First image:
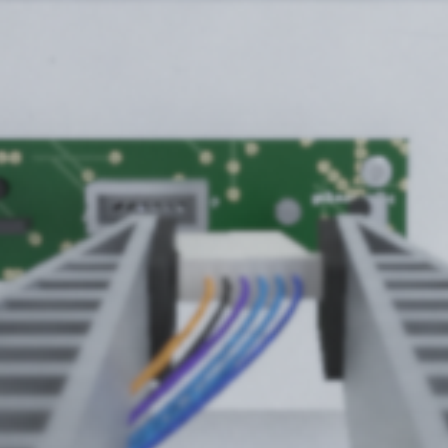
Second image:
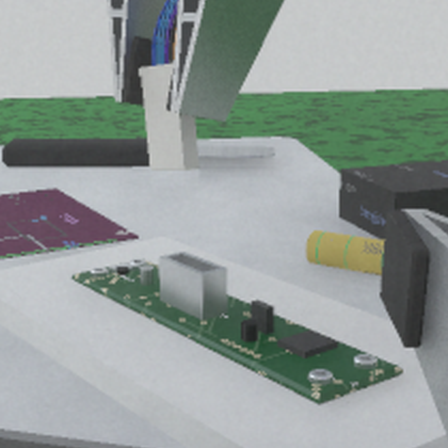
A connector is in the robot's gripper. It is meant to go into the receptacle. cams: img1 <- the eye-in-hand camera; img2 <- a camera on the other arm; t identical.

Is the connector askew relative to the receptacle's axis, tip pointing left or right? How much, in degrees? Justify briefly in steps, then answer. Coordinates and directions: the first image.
Tip at (223, 249)
20 mm back along its center line: (244, 271)
If it were straight, that would be at (219, 270)
The difference has a component of 24.6 px right
At about 8.47 px/mm, that's 24.6 / 8.47 = 2.9 mm
Its tail end leans asin(2.9 / 20) = 8° that way, so its tip points left
Final answer: left, 8°
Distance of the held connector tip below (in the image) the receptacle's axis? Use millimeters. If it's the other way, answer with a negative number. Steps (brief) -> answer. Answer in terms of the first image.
Tip at (223, 249), receptacle at (146, 209)
Gap along the axis ≈ 20.5 mm
Pushed straight in, it lands at (226, 233)
Its miss has a component of 23.9 px down in the image
Scale that way ≈ 6.52 px/mm
Offset = 23.9 / 6.52 = 3.7 mm
Final answer: 3.7
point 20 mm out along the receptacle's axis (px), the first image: (133, 222)
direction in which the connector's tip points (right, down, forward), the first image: [-0.15, -0.12, 0.98]
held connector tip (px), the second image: (174, 169)
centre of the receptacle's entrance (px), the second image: (192, 262)
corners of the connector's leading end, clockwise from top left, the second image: (150, 170), (164, 168), (199, 168), (184, 171)
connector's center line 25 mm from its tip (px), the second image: (165, 67)
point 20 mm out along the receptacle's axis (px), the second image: (191, 181)
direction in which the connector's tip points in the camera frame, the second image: [0.09, 0.99, 0.14]
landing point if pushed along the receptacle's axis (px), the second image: (175, 248)
